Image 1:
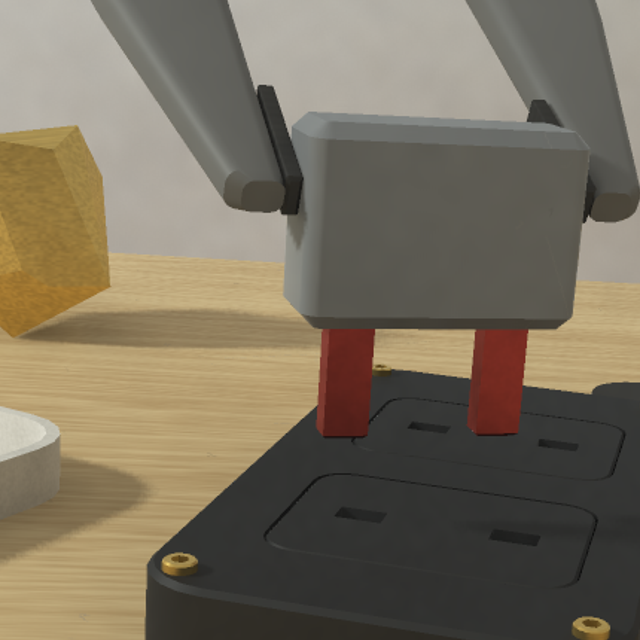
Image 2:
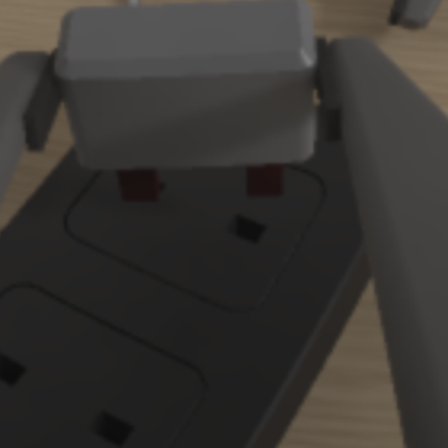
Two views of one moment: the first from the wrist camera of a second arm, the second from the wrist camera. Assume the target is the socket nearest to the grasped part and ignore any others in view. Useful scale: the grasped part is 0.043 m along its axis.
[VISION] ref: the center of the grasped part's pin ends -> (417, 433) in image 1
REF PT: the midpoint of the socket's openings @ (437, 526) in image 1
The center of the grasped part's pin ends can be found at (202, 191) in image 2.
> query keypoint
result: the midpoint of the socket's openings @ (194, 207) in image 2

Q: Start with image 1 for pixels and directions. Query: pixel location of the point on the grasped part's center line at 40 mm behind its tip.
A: (440, 145)
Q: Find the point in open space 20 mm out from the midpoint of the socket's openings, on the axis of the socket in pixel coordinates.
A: (448, 388)
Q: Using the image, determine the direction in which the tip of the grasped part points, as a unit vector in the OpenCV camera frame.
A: [-0.08, 0.95, 0.29]
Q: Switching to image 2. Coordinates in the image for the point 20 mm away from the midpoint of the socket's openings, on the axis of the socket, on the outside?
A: (186, 146)
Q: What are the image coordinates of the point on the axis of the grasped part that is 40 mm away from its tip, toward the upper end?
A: (185, 42)
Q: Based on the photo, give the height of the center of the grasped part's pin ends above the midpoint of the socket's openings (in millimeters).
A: 12.1 mm
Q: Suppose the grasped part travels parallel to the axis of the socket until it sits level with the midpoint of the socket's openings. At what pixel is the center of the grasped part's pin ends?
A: (207, 226)
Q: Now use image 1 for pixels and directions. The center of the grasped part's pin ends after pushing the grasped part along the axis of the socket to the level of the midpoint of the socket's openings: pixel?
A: (411, 515)
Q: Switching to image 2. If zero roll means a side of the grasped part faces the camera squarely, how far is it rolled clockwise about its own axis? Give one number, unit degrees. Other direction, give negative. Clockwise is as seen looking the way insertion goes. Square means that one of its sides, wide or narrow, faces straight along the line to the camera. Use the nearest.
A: 6
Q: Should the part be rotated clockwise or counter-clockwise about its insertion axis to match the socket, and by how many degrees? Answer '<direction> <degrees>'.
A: clockwise 29
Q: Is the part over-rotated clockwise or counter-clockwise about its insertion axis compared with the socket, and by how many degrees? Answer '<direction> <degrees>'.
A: counter-clockwise 29
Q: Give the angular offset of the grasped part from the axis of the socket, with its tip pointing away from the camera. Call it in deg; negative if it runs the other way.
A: 0
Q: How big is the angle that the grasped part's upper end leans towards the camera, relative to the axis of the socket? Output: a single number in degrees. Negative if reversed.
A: 0
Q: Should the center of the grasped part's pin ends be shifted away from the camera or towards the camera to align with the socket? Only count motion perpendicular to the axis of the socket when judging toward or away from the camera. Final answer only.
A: away
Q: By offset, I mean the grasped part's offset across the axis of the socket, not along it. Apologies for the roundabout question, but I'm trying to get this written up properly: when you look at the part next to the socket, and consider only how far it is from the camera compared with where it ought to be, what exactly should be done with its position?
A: Move it farther from the camera
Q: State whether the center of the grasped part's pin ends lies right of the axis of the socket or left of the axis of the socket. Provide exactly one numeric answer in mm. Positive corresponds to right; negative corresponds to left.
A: 1.8
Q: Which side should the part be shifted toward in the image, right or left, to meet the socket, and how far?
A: Left, 1.8 mm
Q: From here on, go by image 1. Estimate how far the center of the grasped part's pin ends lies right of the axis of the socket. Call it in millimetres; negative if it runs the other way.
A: -3.7
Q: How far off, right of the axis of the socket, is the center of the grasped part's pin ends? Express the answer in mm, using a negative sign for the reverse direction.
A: -3.7
